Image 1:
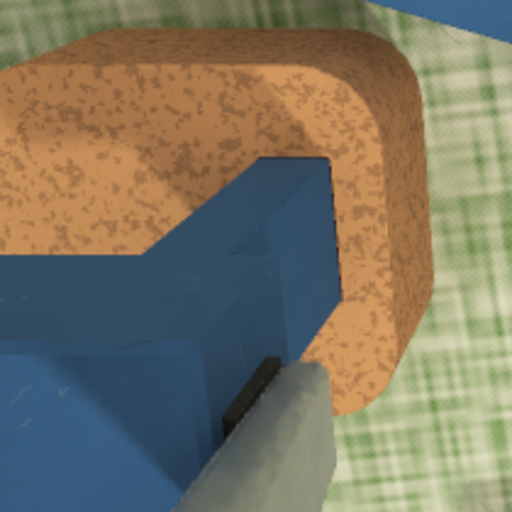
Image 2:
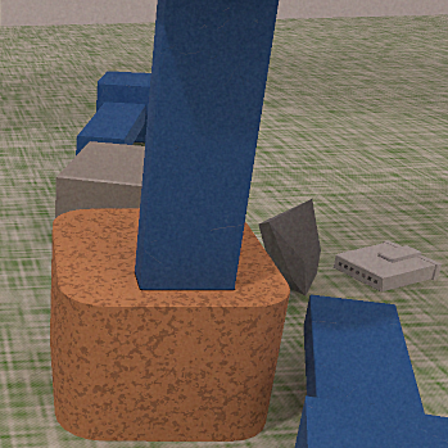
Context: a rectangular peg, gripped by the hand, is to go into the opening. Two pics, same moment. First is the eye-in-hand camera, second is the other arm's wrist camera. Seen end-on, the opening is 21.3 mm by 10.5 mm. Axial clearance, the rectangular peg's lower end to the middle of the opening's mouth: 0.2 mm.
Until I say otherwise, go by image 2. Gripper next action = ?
It's lined up and straight, so push it straight in.
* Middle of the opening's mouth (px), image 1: x=300, y=231
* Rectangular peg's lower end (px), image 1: x=299, y=231
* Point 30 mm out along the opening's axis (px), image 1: x=244, y=293
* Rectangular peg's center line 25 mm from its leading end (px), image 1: x=253, y=281
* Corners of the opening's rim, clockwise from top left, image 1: x=255, y=156, x=330, y=156, x=343, y=302, x=271, y=302
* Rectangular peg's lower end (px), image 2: x=183, y=279
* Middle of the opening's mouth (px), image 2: x=183, y=280
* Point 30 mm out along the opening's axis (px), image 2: x=198, y=151
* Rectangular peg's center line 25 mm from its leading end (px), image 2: x=195, y=173
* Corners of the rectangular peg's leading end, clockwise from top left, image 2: x=134, y=269, x=224, y=270, x=235, y=289, x=140, y=289
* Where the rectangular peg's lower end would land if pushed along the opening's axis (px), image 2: x=183, y=280
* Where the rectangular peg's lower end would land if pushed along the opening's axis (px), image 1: x=300, y=231
